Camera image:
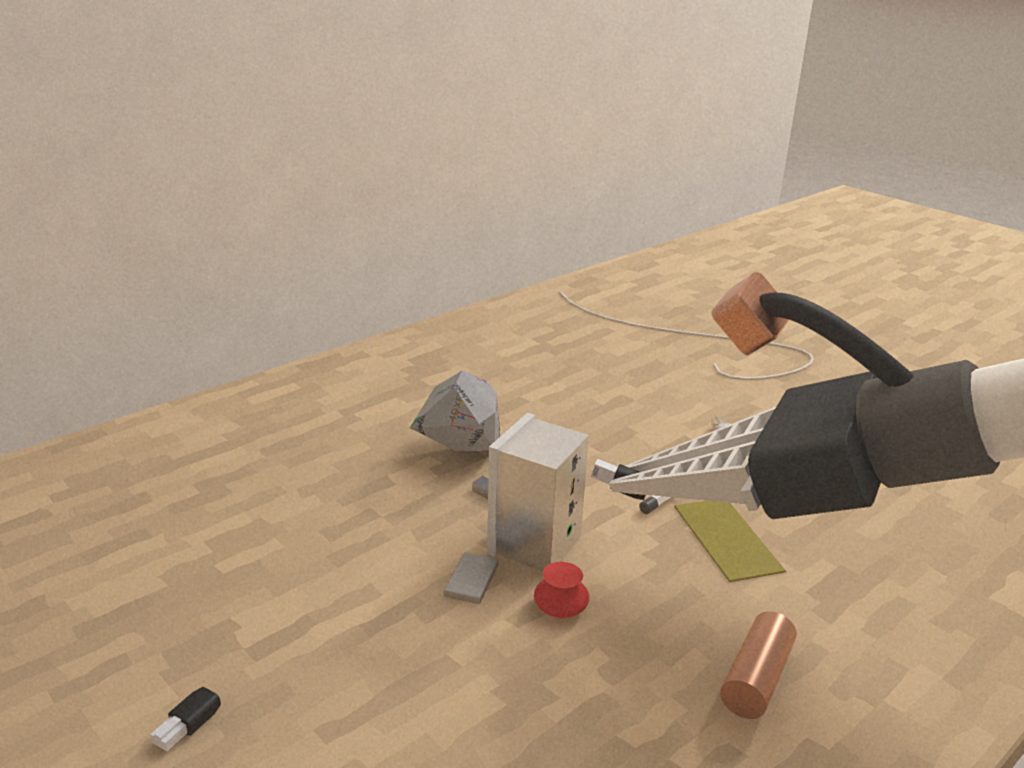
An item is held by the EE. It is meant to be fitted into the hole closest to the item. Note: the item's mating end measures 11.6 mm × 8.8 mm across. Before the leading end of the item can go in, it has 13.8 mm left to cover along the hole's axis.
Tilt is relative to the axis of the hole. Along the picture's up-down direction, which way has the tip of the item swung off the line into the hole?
Upward

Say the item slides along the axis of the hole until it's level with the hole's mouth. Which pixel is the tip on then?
[575, 462]

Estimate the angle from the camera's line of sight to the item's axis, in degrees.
86

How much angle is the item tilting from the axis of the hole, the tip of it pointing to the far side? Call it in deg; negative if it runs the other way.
-14

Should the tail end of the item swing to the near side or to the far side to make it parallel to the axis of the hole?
near side

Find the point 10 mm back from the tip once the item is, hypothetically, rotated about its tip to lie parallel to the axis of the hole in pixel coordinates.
[607, 472]

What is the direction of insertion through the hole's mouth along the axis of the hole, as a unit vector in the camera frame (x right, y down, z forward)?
[-0.87, -0.26, 0.42]

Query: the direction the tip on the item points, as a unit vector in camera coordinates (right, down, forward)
[-0.92, -0.36, 0.18]

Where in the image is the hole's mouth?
[574, 463]

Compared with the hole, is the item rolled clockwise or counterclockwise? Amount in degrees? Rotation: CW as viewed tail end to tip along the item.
Unclear from this view: somewhere between 19 deg clockwise and 9 deg counterclockwise. A closer look or another angle would help.

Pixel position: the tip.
[593, 467]

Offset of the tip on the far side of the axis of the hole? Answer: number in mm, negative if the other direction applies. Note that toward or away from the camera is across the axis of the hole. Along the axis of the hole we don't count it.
+1.9
